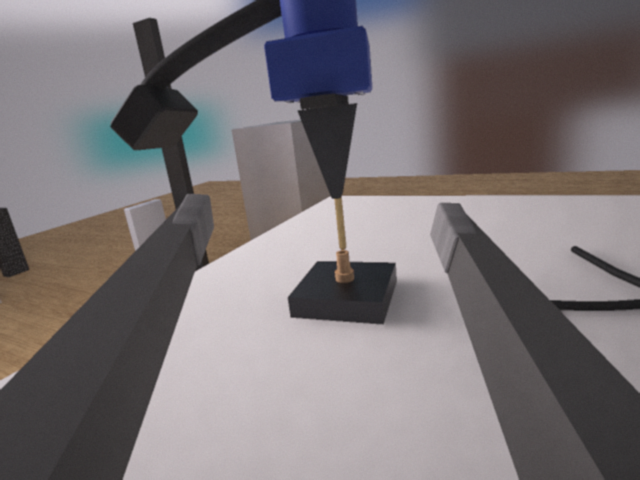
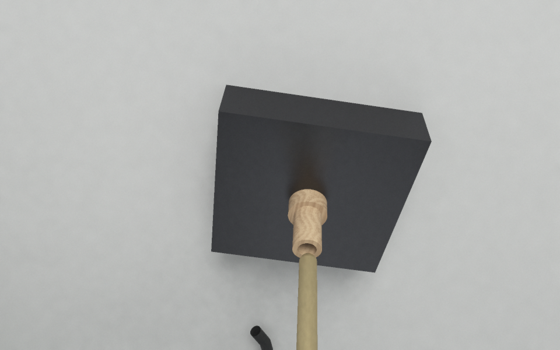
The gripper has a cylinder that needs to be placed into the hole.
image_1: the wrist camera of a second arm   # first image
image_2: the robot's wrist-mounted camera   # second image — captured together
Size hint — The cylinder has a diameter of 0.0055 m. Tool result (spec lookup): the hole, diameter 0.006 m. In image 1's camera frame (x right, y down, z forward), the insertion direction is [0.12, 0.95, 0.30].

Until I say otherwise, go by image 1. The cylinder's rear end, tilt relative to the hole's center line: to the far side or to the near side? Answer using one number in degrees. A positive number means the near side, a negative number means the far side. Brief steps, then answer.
If it were straight, the cylinder would be seen about 70° from end-on
It's seen about 70° from end-on
Its rear end leans 70 - 70 = 0°
=> 0
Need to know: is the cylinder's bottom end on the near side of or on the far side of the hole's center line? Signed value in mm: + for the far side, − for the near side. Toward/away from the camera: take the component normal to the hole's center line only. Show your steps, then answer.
Image 1: tip at (343, 249), hole at (342, 252)
Image 2: tip at (308, 255), hole at (307, 249)
Let g be the gap along the axis, d the offset away from image 1's camera, and s the offset to the right in image 1
s ≈ 0.7 mm
In image 1 it looks 1.6 mm out along the axis: 0.94 g + 0.35 d = 1.6
In image 2 it looks 0.3 mm across the axis (right is positive): 0.99 d + 0.13 s = 0.3
Solving: g = 1.6 mm, d = 0.2 mm
=> 0.2
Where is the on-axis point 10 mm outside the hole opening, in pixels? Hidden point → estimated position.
(341, 239)
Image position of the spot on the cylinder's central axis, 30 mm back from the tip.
(339, 209)
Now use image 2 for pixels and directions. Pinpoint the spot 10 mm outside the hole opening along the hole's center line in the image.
(306, 275)
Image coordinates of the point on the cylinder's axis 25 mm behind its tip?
(307, 327)
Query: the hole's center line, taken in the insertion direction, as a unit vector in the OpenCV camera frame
[0.06, -0.65, 0.76]
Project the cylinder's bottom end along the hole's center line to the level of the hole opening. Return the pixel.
(308, 251)
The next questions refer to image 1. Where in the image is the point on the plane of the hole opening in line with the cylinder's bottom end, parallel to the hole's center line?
(343, 252)
